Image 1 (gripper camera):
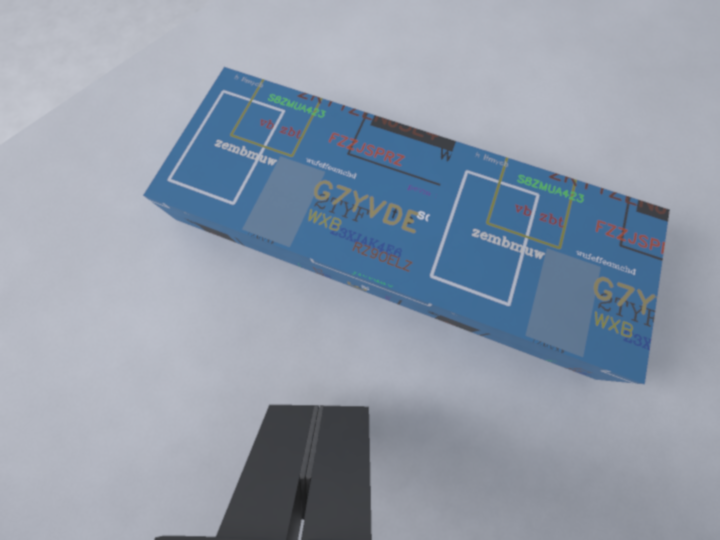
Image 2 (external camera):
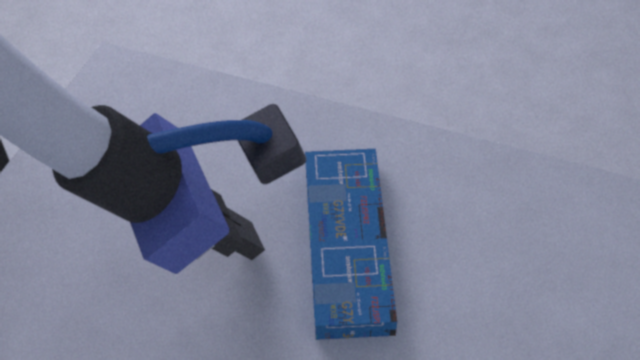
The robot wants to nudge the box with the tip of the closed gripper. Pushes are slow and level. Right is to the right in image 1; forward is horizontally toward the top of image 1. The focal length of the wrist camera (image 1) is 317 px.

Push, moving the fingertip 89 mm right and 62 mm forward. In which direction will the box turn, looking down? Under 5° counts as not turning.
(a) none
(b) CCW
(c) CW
b
